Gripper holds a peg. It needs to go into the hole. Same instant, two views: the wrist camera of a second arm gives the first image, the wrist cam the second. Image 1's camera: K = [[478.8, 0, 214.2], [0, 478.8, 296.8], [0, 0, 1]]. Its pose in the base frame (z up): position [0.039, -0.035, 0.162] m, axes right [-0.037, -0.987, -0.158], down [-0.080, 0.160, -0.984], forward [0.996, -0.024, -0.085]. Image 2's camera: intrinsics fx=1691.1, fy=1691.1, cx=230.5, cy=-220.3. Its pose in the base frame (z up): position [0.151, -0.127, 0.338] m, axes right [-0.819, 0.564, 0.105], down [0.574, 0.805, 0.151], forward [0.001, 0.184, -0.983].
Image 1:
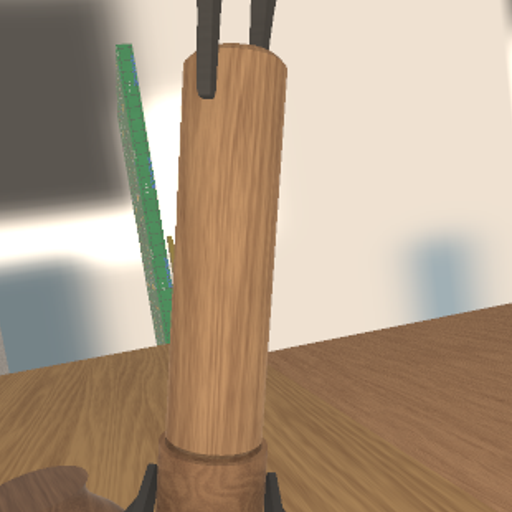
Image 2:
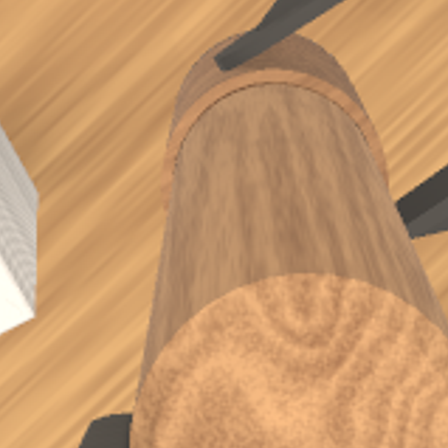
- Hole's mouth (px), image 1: (213, 441)
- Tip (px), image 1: (213, 441)
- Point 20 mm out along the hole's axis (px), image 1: (217, 377)
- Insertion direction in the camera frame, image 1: [-0.06, 0.99, 0.10]
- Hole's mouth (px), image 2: (274, 183)
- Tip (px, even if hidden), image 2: (274, 184)
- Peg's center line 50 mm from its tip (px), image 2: (286, 272)
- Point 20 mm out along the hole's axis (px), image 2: (278, 214)
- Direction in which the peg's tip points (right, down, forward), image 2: [0.00, 0.04, 1.00]
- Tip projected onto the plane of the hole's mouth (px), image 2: (274, 183)
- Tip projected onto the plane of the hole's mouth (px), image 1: (213, 441)
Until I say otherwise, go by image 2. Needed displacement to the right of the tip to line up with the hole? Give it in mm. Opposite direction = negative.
0.0
